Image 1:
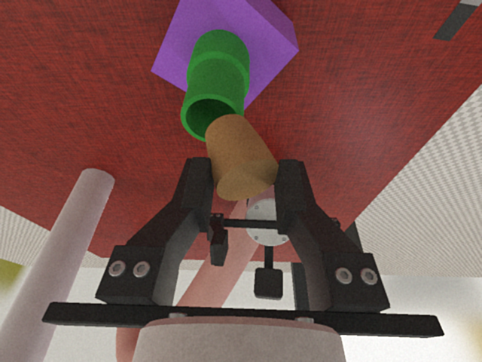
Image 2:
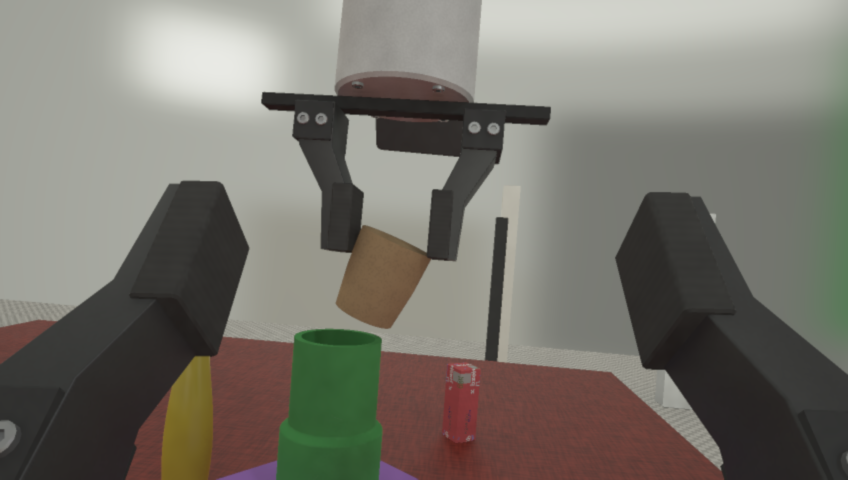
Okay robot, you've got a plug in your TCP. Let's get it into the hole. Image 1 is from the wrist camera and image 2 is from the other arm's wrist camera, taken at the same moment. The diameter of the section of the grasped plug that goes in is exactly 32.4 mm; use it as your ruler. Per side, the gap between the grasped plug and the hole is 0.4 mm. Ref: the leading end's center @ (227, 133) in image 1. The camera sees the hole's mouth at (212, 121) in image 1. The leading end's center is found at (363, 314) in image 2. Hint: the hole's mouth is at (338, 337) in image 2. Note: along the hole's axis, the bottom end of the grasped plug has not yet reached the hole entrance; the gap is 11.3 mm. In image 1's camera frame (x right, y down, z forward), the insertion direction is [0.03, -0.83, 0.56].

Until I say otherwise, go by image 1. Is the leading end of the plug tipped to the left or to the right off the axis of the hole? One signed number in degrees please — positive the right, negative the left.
-21

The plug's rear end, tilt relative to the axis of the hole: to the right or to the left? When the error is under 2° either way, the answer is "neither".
right

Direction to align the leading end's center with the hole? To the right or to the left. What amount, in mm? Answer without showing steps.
10 mm left

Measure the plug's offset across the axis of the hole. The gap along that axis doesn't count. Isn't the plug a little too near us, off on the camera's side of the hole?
Yes

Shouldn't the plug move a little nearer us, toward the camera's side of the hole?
No
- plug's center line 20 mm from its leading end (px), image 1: (238, 157)
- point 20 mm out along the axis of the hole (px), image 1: (208, 144)
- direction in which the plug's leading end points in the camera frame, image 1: [-0.33, -0.79, 0.52]
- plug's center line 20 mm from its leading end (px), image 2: (382, 274)
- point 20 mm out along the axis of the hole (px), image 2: (341, 293)
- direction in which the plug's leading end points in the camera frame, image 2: [-0.42, 0.90, 0.06]
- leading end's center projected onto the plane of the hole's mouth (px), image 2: (361, 339)
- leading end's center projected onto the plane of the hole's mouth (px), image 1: (228, 120)

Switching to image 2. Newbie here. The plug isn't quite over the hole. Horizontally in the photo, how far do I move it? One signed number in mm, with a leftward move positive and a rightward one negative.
+10 mm

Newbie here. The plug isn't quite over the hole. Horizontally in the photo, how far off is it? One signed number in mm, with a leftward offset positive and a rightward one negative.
-10 mm

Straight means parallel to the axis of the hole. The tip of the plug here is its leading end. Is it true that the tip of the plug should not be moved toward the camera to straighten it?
No

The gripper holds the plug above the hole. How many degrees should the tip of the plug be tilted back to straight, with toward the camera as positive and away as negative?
+5°
